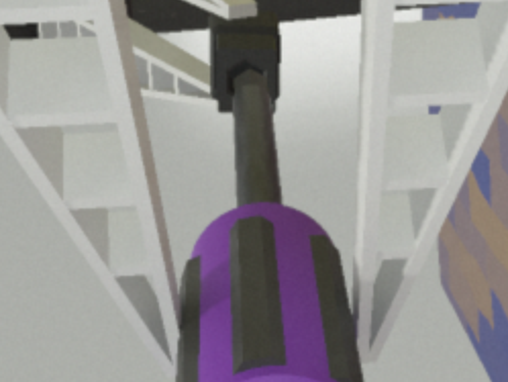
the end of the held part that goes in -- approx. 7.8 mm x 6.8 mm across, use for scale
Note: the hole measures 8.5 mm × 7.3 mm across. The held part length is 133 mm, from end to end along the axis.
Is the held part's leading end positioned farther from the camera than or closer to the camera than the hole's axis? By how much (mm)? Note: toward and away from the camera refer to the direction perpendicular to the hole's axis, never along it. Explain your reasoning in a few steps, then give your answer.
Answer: Tip at (250, 86), hole at (246, 81)
Gap along the axis ≈ 11.1 mm
Pushed straight in, it lands at (249, 69)
Its miss has a component of 12.7 px closer to the camera
Scale that way ≈ 4.62 px/mm
Offset = 12.7 / 4.62 = 2.7 mm
=> 2.7 mm closer
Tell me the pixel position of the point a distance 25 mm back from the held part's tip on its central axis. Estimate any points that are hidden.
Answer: (254, 131)
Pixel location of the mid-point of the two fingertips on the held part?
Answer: (270, 348)
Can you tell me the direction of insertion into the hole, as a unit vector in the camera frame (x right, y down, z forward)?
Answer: [-0.11, -0.58, 0.81]
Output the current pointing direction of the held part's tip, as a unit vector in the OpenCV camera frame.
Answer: [-0.11, -0.58, 0.81]
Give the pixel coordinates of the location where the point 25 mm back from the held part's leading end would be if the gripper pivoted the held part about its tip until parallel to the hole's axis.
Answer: (254, 131)
